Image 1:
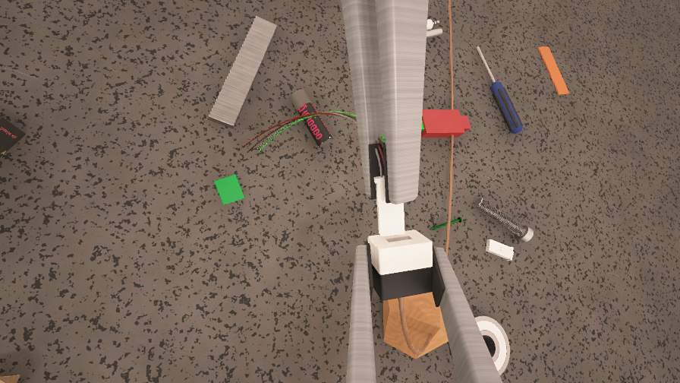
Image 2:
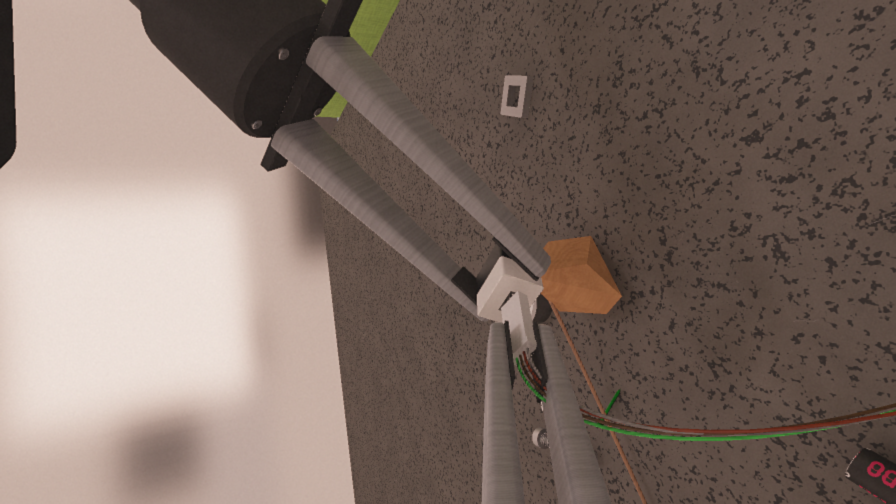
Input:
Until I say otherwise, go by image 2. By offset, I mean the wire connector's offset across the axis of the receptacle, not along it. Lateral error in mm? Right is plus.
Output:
1.7 mm

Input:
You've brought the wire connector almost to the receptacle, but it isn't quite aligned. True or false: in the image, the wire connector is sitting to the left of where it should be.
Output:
False

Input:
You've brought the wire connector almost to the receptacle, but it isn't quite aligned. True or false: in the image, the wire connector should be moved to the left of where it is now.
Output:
True

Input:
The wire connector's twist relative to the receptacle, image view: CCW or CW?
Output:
CW

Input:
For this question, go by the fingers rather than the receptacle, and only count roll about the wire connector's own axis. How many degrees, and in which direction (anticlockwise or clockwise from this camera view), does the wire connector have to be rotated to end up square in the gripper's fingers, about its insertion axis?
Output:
29°, anticlockwise

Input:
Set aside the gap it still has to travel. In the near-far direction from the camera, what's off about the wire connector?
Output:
It's too near the camera.

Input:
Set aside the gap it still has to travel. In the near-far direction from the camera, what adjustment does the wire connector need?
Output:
Move it farther from the camera.

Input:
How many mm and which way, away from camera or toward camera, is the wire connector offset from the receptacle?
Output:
2.9 mm toward the camera.
